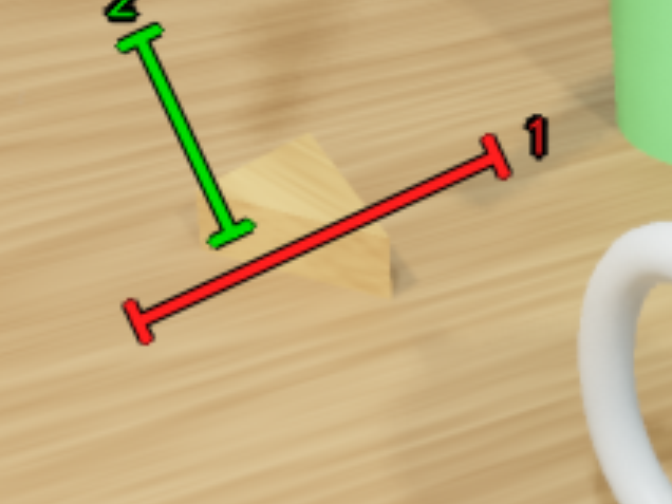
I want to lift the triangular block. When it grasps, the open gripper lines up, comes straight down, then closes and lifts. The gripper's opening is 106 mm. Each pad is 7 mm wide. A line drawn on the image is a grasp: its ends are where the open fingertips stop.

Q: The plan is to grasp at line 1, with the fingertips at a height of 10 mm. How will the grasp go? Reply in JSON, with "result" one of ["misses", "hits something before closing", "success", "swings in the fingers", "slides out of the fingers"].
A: {"result": "success"}
